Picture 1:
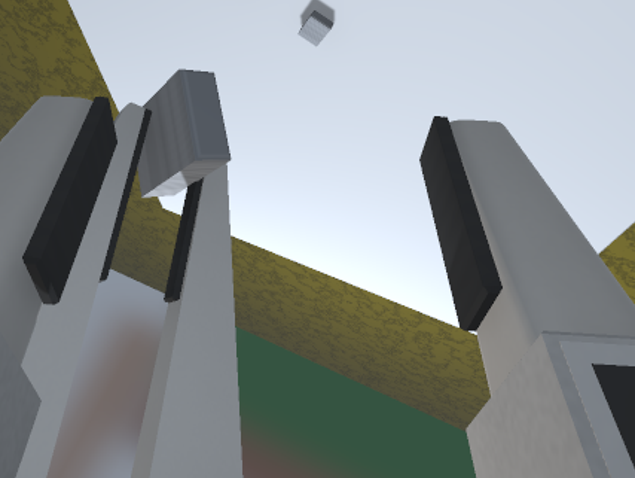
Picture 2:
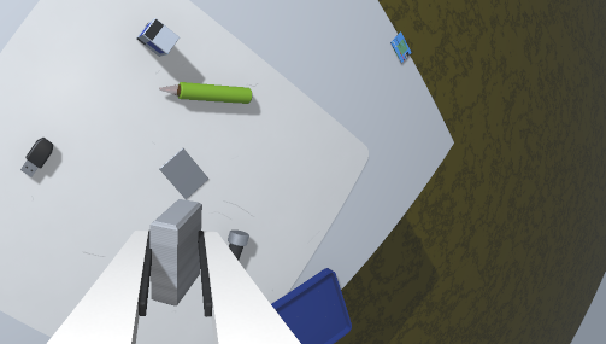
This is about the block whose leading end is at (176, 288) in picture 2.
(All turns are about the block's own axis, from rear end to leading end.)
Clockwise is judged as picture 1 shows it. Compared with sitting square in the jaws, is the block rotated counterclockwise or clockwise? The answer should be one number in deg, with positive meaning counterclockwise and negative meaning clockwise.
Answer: 23

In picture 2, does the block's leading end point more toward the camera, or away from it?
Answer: away

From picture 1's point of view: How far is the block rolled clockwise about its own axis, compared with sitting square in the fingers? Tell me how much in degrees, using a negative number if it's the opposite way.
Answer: -23

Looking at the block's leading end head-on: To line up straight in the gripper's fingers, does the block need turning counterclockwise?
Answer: no

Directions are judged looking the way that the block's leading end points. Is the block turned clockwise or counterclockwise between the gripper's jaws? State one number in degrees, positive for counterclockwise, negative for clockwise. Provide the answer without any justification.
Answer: -23
